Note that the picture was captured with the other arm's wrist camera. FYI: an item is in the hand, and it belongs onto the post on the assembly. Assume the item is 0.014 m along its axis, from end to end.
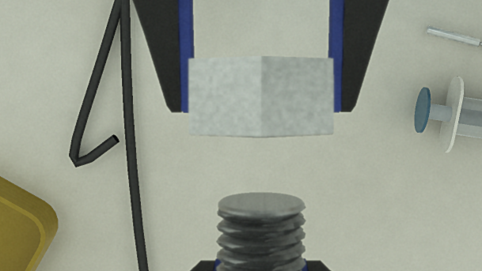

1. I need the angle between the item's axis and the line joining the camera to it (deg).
86 deg

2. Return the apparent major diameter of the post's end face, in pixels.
82 px

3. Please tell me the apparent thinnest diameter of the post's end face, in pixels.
19 px

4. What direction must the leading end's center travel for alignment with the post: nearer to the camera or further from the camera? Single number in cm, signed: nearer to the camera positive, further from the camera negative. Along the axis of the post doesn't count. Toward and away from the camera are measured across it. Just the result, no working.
0.78

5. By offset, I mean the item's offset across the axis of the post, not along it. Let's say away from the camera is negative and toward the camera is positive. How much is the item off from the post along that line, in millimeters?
-7.8 mm

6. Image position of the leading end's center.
[261, 132]

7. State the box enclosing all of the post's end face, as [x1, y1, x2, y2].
[220, 192, 302, 210]

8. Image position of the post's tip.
[261, 200]

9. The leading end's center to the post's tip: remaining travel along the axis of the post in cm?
1.13 cm

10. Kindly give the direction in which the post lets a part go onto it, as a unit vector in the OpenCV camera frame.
[-0.01, 1.00, 0.04]

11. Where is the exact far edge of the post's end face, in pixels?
[261, 192]

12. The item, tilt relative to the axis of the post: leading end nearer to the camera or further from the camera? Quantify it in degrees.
nearer, 3 deg

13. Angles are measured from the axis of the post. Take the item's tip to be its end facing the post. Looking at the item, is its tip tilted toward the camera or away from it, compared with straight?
toward

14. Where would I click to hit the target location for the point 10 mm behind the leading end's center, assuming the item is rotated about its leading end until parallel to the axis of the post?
[261, 79]

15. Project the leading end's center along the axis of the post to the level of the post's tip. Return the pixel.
[261, 191]

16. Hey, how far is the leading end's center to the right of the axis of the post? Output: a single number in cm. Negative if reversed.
0.00
